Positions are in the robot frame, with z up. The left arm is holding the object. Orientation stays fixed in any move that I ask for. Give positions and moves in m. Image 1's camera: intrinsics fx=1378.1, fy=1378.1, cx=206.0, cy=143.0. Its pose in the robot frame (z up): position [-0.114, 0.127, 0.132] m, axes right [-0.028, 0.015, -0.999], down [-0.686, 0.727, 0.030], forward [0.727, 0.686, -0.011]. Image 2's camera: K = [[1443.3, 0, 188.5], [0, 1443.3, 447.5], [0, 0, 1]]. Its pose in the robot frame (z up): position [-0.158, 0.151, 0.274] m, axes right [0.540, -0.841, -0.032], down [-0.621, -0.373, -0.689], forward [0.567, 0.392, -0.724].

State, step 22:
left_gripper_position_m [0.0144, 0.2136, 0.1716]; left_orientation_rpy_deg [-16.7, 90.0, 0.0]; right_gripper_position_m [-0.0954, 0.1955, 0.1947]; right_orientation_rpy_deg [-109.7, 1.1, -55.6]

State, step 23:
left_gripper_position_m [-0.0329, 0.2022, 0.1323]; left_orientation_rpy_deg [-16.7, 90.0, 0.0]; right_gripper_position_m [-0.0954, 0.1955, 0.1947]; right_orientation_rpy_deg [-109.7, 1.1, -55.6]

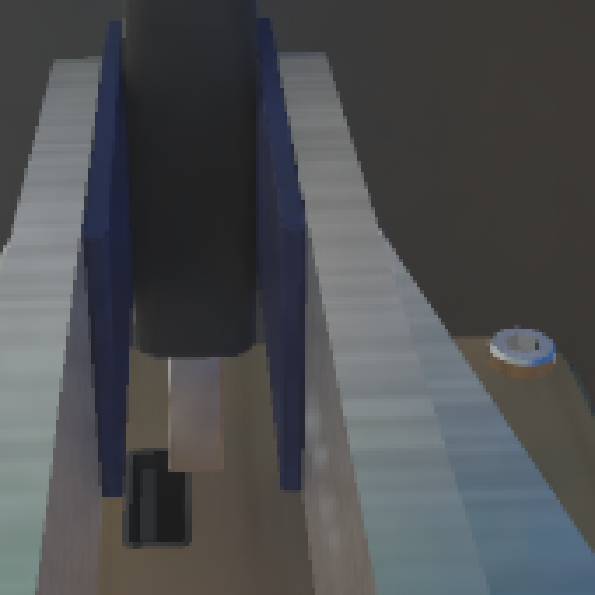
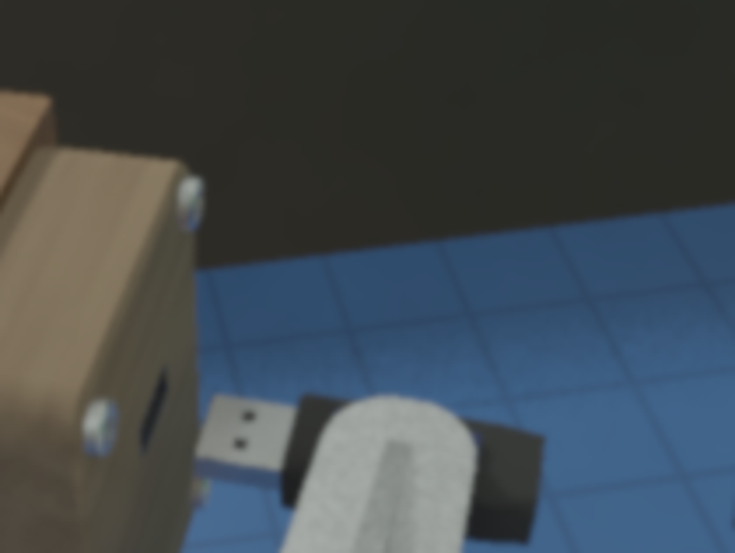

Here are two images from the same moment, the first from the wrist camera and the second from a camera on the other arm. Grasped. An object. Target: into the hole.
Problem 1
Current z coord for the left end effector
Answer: 0.1323
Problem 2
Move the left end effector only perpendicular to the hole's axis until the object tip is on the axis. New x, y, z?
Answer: [-0.0331, 0.2021, 0.1359]
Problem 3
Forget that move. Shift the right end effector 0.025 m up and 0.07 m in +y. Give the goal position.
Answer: [-0.0954, 0.2655, 0.2197]
